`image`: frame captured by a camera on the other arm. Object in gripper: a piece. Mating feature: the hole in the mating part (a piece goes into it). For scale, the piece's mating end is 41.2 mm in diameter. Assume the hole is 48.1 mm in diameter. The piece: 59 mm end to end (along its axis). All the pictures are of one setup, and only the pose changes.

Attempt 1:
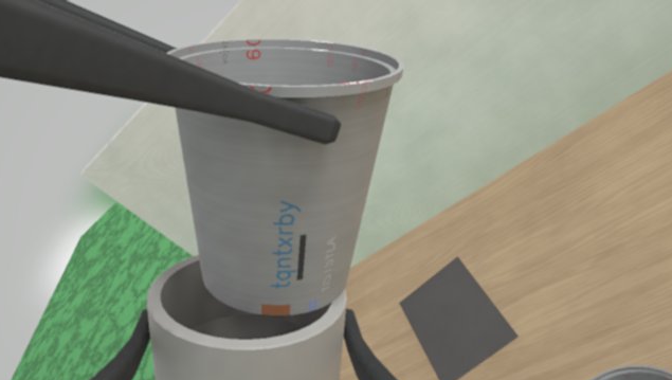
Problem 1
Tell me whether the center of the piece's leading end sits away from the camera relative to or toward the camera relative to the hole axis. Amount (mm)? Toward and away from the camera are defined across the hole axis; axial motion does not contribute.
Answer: Away, 4.9 mm
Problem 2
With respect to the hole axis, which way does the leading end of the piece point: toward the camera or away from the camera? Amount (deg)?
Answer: Away, 4°

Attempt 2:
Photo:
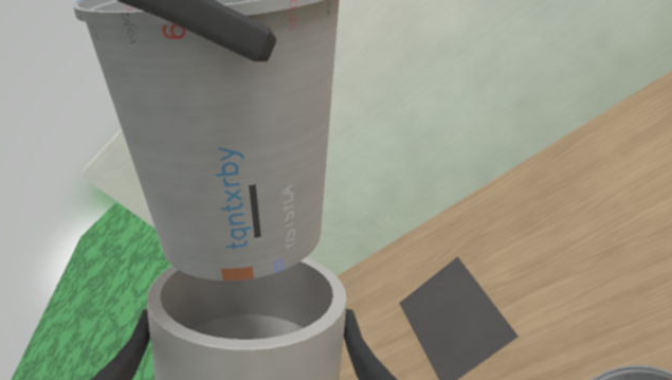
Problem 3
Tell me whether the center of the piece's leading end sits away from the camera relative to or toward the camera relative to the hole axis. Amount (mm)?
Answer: Toward, 2.9 mm
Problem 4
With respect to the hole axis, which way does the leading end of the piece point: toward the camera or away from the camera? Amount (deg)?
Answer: Away, 6°

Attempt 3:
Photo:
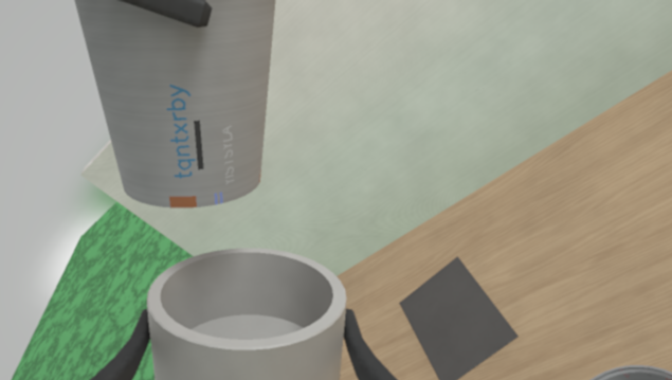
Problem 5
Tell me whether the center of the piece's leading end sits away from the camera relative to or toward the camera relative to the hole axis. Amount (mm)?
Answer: Away, 26.8 mm
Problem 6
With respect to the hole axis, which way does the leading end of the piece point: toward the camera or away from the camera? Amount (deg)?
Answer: Away, 3°

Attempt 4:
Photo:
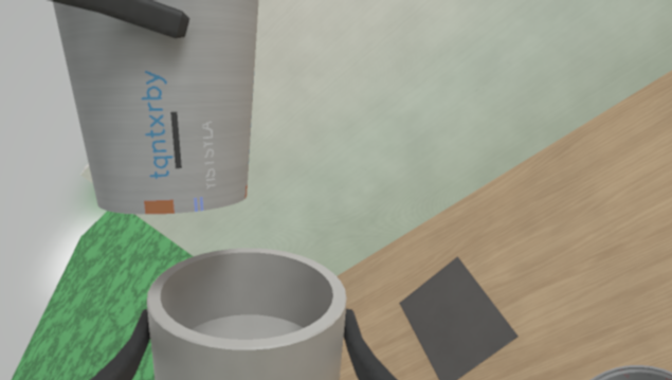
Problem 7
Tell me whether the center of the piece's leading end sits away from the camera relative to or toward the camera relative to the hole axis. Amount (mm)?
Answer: Away, 13.7 mm
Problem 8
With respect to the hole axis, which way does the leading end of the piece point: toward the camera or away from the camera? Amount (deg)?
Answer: Toward, 10°
